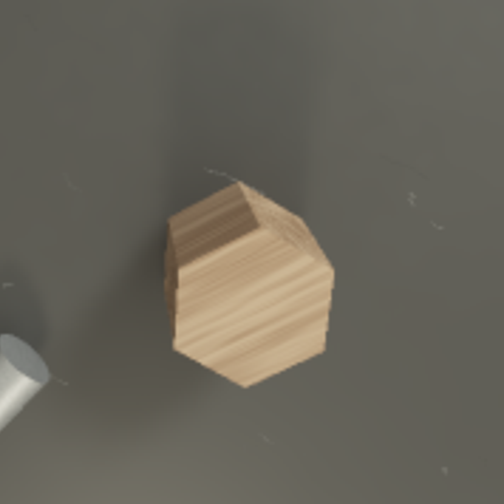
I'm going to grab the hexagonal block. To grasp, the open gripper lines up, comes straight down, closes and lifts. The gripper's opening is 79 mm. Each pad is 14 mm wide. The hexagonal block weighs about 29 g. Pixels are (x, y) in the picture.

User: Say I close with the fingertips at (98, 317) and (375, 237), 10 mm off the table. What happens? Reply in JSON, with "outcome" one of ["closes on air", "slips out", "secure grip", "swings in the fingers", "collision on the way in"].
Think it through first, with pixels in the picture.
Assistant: Way in: clear.
The fingers overlap it by 29 mm from their tips.
Width at the pads: 42 mm
Once gripped, the pads press on it head-on.
Weight: about 29 g
Center of mass: (241, 281), 3 mm horizontally from the middle of where it's gripped
The pads can hold that.
Answer: {"outcome": "secure grip"}
